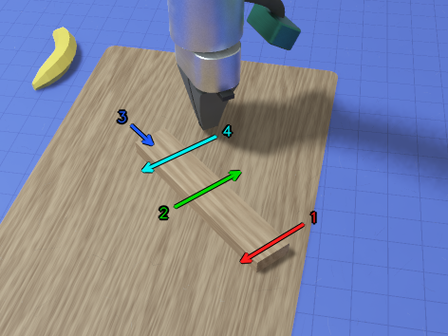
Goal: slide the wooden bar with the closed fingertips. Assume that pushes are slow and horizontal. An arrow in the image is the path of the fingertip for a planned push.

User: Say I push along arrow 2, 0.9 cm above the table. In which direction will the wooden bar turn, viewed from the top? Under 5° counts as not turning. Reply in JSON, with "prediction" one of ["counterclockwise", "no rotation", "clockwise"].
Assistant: {"prediction": "clockwise"}
